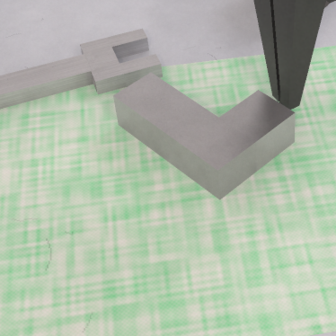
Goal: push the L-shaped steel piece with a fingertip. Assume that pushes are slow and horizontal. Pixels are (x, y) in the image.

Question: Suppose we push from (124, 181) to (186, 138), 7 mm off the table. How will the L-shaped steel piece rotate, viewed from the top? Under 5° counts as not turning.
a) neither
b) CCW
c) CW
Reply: c
